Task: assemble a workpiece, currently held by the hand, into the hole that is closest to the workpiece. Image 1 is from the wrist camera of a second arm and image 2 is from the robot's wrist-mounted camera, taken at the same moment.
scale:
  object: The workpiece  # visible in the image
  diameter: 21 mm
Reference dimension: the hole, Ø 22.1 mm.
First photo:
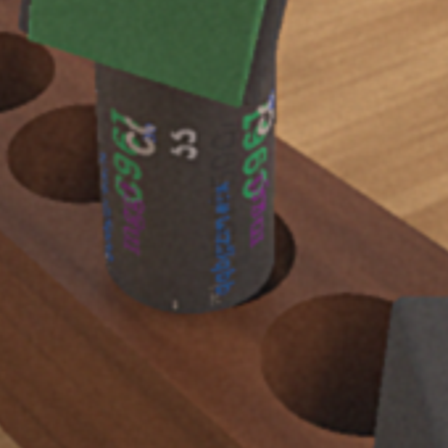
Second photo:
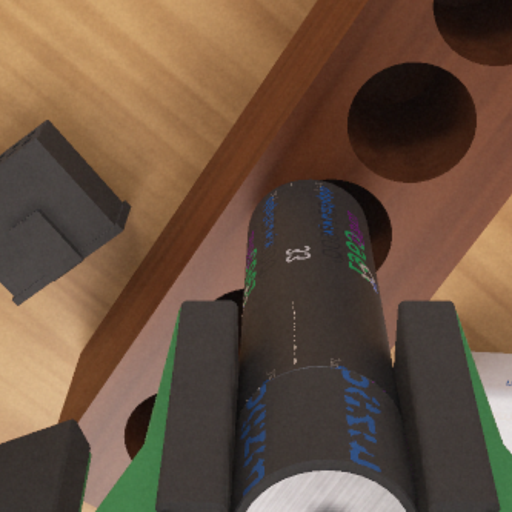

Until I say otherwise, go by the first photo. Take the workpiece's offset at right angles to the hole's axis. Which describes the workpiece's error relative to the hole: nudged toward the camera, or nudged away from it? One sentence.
It's nudged toward the camera.
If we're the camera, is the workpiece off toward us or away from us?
toward us
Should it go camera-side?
No.
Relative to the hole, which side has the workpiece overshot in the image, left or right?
Left
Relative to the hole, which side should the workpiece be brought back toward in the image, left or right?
Right
